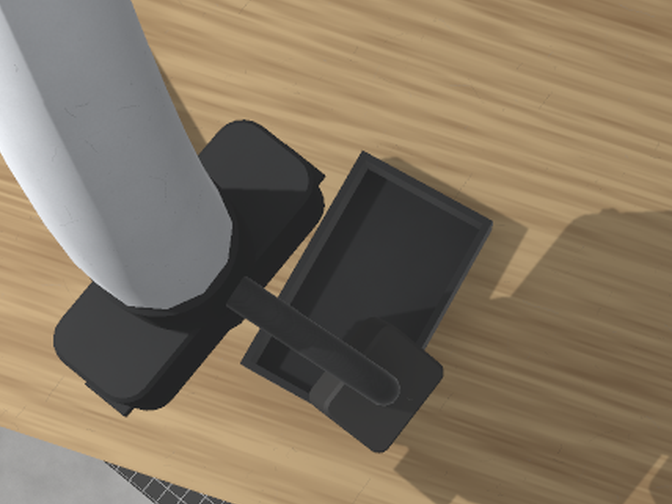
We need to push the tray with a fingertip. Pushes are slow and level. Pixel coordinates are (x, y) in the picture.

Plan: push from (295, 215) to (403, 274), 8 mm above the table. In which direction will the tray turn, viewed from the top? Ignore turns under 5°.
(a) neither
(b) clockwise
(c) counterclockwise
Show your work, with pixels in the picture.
In the picture, it goes mostly right.
The center of mass is at (369, 296).
The push's line passes above the center of mass.
Pushing right, above the center of mass, turns it clockwise.
Answer: b
